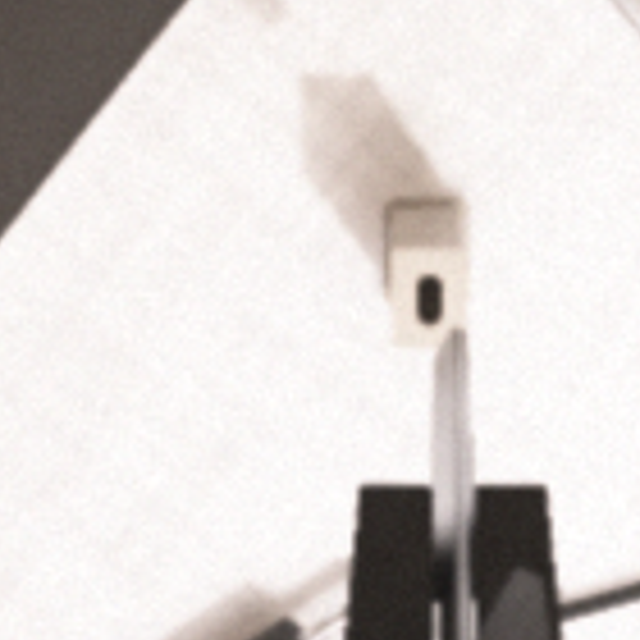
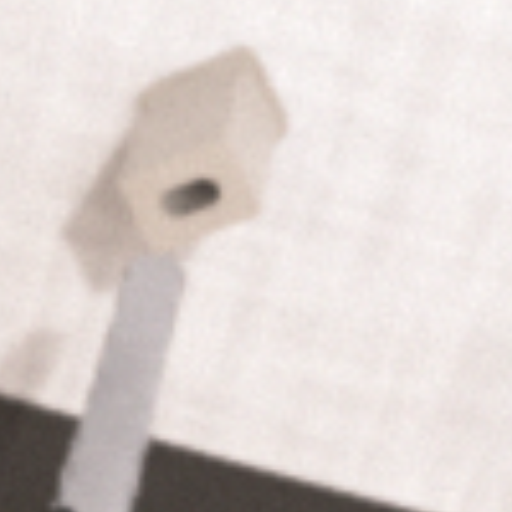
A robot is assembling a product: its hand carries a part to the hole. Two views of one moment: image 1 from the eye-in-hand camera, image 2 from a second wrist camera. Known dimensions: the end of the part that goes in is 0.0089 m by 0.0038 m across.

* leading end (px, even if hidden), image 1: (450, 344)
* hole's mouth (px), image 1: (429, 300)
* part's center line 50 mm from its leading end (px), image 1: (451, 446)
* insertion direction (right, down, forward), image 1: [-0.02, -0.12, 0.99]
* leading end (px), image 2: (159, 262)
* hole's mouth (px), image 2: (190, 198)
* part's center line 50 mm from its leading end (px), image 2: (107, 452)
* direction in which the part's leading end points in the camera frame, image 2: [0.18, -0.38, 0.91]
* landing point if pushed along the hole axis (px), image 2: (182, 181)
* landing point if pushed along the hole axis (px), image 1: (446, 300)
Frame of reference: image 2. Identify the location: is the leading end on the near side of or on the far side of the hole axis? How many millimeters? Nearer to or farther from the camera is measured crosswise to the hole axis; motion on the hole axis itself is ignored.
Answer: near side, 2.4 mm
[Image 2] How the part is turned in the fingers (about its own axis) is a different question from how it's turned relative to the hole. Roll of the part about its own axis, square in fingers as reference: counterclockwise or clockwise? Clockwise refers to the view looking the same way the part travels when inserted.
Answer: clockwise
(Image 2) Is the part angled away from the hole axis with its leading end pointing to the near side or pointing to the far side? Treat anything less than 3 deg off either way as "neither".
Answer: neither
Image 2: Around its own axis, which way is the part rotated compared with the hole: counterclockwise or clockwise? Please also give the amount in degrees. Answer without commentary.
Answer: clockwise, 27 deg
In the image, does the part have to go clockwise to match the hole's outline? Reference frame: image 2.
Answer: No.
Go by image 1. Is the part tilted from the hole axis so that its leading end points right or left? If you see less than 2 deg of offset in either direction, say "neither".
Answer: neither
